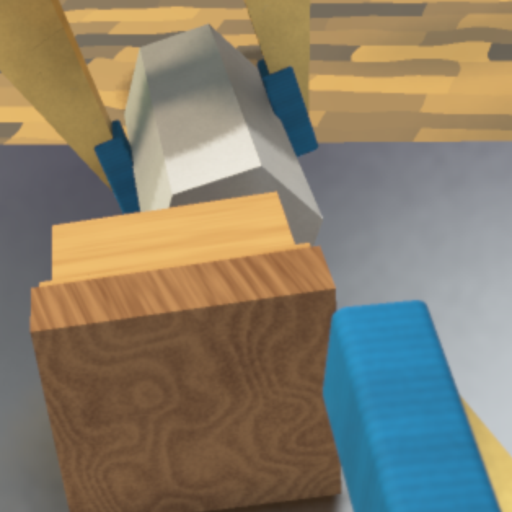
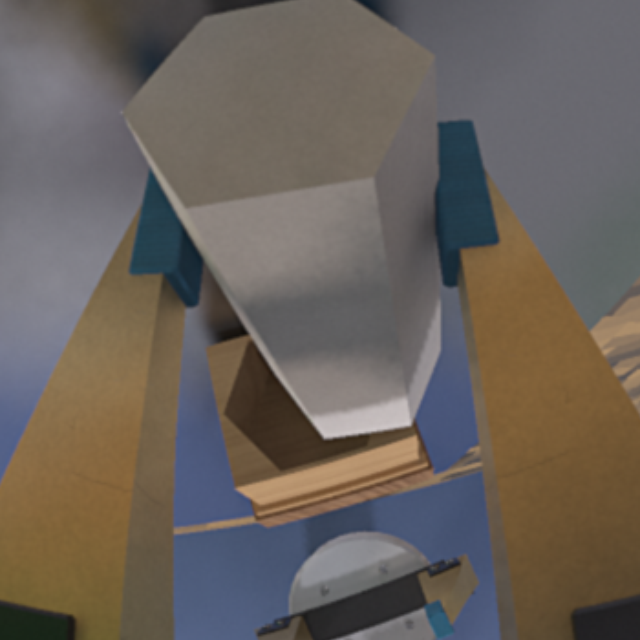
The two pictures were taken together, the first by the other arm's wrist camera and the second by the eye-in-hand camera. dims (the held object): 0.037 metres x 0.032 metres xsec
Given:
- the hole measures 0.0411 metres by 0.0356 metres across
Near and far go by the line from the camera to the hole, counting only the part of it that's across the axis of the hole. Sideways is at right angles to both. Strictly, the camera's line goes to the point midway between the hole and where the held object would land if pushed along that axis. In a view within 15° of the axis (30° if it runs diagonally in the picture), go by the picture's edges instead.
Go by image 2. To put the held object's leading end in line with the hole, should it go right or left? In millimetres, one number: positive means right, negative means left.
-14
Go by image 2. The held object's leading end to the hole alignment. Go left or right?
left
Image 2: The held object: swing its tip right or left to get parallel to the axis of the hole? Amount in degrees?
1° left
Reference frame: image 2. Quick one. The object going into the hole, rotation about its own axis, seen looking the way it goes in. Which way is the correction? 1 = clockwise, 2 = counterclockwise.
2
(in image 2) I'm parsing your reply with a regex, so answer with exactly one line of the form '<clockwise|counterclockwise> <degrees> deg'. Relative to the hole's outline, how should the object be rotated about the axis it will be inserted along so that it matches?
counterclockwise 10 deg
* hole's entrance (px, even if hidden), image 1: [174, 292]
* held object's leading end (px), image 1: [236, 246]
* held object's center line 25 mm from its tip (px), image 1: [220, 192]
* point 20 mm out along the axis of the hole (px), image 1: [166, 244]
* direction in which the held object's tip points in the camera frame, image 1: [0.03, 0.60, -0.80]
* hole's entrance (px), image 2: [304, 391]
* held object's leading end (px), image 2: [358, 364]
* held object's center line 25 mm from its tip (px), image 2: [342, 316]
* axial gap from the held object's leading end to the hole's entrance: 11 mm
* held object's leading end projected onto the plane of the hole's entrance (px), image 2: [362, 381]
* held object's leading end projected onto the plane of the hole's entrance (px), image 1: [243, 273]
